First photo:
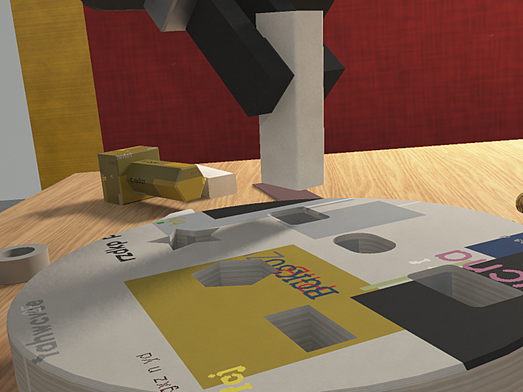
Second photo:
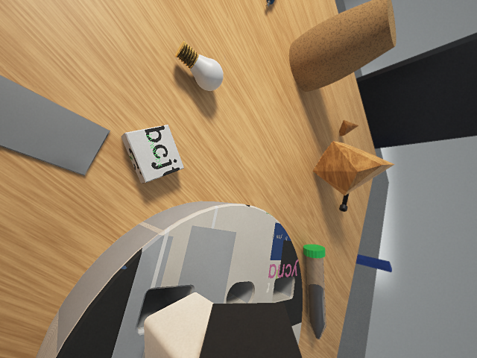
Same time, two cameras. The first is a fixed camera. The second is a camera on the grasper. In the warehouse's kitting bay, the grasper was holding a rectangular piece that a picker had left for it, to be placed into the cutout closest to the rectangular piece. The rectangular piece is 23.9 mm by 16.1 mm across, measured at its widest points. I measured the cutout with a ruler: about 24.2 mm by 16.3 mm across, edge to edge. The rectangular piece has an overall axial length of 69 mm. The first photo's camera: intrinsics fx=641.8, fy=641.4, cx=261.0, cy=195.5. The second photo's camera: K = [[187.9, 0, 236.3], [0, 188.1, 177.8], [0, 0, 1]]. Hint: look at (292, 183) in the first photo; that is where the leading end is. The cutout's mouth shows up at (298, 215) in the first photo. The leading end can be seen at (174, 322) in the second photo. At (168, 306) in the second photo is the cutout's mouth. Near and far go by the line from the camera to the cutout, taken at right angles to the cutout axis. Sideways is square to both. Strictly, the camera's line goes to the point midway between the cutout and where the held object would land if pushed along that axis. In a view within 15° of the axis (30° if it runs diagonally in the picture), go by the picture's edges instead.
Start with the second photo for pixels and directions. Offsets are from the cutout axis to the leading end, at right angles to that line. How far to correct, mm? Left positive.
-2.1 mm

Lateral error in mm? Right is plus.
-2.1 mm

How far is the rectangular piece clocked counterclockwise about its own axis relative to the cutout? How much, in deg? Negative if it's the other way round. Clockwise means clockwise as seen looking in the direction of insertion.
+18

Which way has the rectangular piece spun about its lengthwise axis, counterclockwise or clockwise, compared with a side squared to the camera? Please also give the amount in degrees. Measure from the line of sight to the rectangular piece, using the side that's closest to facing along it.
clockwise, 34°

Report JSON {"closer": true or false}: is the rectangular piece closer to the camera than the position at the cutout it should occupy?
{"closer": true}

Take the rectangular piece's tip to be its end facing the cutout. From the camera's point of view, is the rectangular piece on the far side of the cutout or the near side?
The near side

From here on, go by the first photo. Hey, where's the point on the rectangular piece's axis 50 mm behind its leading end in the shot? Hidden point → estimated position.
(289, 62)

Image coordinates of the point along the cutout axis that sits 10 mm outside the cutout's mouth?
(296, 192)

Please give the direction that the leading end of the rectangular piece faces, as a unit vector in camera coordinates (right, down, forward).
[0.03, 0.97, 0.25]

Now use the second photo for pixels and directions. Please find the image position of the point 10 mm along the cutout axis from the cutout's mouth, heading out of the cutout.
(177, 317)

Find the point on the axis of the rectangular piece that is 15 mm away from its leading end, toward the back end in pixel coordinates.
(194, 342)

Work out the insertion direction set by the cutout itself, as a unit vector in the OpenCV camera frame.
[-0.67, 0.04, 0.74]

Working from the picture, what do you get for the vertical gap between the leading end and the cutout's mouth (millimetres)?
13.5 mm

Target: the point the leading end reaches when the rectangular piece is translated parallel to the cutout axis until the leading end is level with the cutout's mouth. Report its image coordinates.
(162, 307)

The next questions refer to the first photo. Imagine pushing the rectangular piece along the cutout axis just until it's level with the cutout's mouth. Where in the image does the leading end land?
(294, 214)

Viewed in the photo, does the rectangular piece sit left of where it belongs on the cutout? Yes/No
Yes

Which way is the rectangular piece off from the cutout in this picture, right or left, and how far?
Left, 1.4 mm
